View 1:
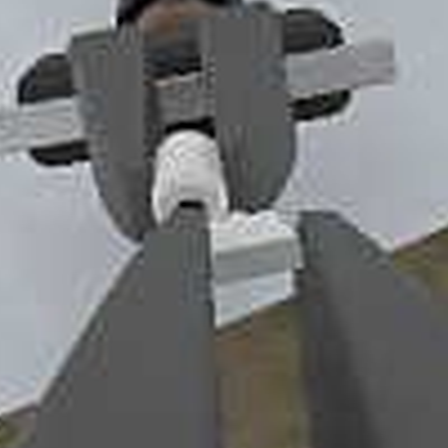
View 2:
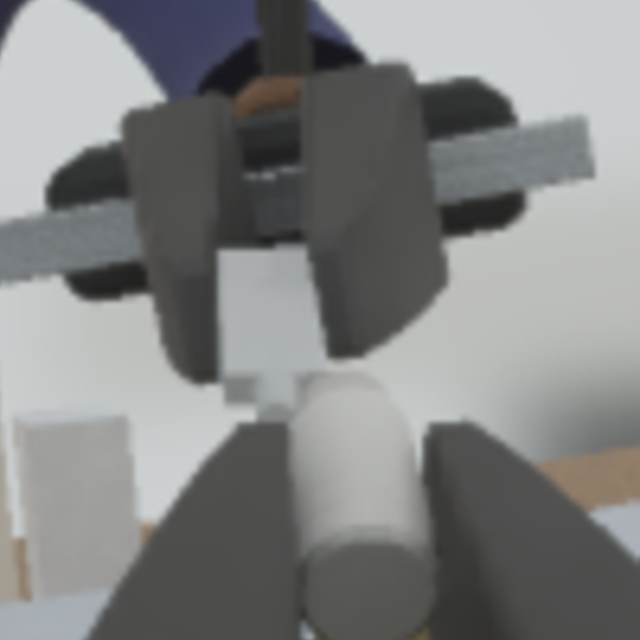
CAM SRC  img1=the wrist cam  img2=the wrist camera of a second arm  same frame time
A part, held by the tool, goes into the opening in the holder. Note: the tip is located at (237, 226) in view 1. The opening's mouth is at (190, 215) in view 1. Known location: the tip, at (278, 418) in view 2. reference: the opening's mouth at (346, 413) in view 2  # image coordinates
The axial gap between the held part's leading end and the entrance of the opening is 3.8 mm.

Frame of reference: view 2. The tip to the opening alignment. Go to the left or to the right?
right
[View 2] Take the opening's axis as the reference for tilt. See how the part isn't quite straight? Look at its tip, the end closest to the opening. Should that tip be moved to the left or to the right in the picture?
Left
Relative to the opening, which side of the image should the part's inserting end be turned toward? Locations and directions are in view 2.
Left
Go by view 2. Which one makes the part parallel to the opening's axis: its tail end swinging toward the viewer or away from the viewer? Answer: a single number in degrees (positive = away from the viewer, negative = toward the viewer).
10
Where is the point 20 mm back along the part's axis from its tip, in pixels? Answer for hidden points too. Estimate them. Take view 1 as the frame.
(246, 241)
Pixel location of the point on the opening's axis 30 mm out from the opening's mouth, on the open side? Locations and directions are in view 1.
(194, 269)
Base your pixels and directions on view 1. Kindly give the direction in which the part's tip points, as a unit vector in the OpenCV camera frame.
[-0.02, 0.00, 1.00]
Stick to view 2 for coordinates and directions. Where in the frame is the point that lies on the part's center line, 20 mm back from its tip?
(270, 333)
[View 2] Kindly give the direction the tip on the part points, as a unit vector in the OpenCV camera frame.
[0.05, 0.47, -0.88]
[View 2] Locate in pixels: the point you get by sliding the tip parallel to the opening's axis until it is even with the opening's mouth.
(279, 432)
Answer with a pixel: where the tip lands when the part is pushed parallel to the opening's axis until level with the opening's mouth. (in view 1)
(235, 220)
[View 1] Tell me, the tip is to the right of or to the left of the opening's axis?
right
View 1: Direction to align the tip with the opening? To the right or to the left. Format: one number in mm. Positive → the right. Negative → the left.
-8
